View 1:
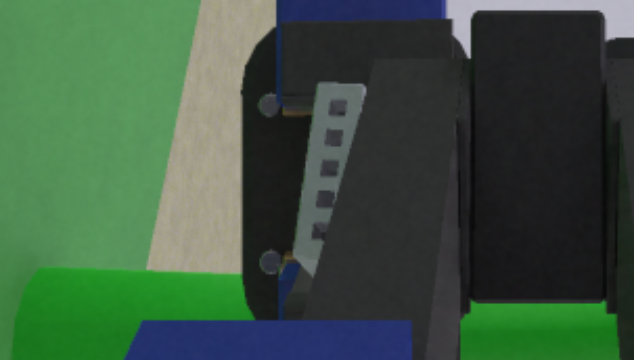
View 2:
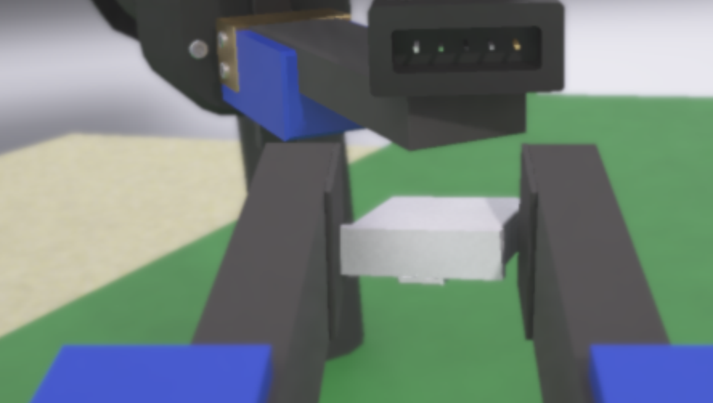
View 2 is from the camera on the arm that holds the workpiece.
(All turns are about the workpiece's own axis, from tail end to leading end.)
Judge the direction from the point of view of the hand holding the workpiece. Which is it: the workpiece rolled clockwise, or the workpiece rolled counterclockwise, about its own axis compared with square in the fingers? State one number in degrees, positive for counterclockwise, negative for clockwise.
4
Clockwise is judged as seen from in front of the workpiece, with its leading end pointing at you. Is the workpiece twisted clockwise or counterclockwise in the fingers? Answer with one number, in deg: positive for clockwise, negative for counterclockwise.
4
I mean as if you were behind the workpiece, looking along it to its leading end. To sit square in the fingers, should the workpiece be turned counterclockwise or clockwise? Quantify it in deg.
clockwise, 4°
